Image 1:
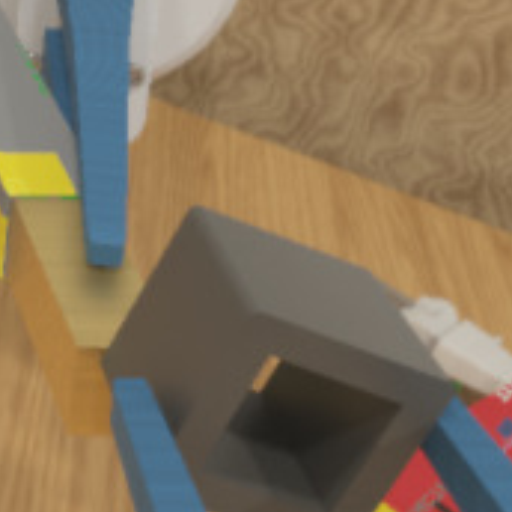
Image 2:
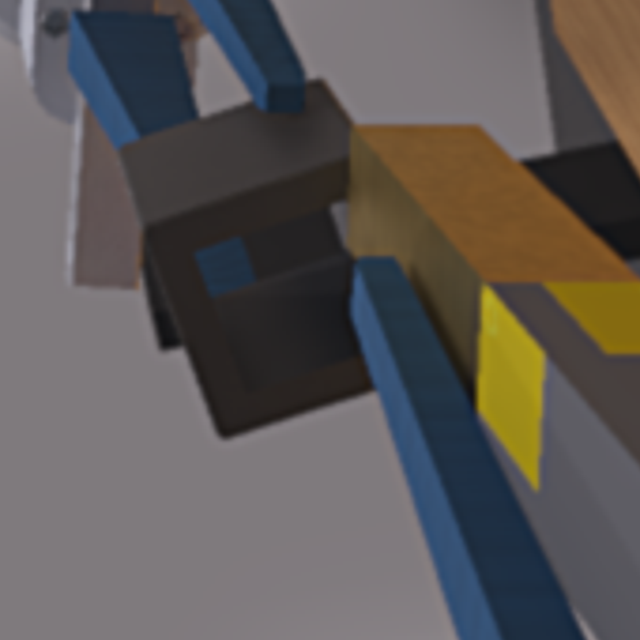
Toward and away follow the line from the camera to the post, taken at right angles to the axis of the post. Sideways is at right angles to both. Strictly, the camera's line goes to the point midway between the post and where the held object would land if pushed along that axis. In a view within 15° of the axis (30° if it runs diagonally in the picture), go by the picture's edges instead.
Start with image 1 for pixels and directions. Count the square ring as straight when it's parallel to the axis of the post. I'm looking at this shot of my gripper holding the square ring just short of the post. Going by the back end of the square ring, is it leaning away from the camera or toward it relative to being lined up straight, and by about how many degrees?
Away from the camera, 2°

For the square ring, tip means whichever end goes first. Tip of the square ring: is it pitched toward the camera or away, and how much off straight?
Toward, 2°

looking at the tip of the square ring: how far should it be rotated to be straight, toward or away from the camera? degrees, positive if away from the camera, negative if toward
+2°

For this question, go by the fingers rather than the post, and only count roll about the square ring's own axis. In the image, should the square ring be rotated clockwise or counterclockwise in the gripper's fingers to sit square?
counterclockwise

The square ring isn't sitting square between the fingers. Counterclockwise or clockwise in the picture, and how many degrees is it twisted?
Clockwise, 23°

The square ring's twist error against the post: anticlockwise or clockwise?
The twist error is clockwise.

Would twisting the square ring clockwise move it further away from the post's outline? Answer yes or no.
Yes

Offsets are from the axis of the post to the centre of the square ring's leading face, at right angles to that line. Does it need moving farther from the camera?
Yes.

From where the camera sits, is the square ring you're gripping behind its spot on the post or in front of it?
In front

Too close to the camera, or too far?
Too close.

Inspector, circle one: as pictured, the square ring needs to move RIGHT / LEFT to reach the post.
Left

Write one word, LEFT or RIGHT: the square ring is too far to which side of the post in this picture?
RIGHT

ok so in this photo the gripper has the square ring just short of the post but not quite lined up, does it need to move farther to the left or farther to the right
farther to the left

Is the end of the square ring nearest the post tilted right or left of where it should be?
right
